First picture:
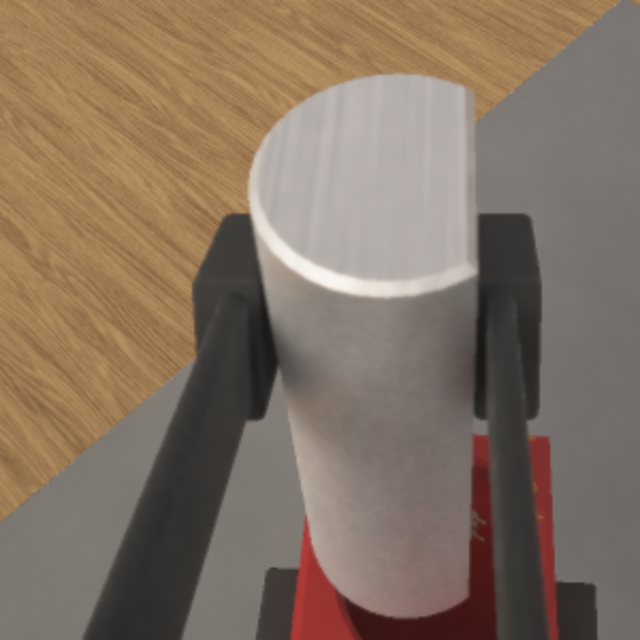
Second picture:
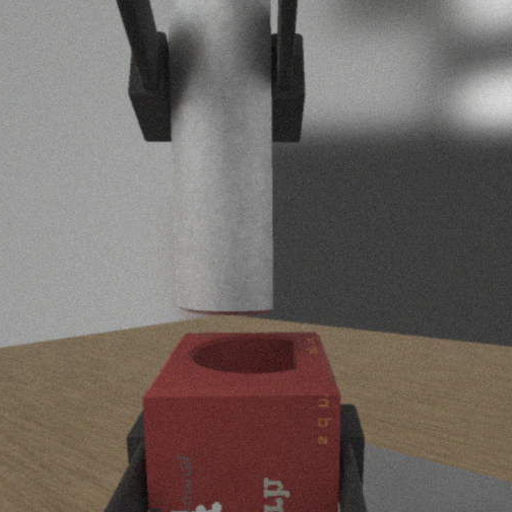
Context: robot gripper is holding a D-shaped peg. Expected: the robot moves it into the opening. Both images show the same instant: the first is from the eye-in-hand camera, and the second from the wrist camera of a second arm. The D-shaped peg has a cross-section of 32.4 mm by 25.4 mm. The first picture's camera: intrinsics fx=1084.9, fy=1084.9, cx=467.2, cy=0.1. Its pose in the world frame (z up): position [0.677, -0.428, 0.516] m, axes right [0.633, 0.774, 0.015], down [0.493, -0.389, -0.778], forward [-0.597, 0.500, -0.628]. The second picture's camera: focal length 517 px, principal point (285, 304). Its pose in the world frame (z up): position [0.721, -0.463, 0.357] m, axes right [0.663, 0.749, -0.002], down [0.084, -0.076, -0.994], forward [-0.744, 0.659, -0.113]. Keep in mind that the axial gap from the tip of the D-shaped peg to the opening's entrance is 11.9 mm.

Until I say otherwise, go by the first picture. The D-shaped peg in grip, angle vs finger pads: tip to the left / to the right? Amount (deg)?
0 degrees

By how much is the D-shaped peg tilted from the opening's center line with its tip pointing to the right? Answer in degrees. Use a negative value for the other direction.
0

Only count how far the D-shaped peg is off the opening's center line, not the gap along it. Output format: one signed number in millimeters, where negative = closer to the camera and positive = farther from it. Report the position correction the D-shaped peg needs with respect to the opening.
-3.4

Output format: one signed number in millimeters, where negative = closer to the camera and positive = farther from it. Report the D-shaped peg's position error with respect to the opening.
3.4

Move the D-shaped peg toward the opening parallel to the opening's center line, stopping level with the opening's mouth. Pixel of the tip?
(412, 540)

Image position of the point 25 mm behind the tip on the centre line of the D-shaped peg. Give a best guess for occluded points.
(406, 434)

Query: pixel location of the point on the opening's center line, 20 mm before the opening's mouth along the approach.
(441, 512)

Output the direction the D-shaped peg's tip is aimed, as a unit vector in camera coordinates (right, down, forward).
[-0.01, 0.76, 0.65]

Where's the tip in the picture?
(410, 512)

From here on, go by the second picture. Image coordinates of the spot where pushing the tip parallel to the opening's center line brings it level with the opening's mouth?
(238, 348)

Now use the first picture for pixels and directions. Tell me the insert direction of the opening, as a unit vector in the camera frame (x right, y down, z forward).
[-0.01, 0.72, 0.69]

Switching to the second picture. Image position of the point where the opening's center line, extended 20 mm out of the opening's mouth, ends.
(256, 278)

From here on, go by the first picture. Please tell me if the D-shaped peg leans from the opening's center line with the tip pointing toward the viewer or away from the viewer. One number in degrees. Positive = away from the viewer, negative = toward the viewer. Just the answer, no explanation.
-4

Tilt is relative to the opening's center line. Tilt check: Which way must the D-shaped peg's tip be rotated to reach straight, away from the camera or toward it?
The tip must be rotated 4° away from the camera.

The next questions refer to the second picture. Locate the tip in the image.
(237, 306)

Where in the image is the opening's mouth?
(257, 351)

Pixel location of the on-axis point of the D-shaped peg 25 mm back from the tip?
(236, 213)

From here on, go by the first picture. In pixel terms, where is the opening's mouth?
(442, 559)
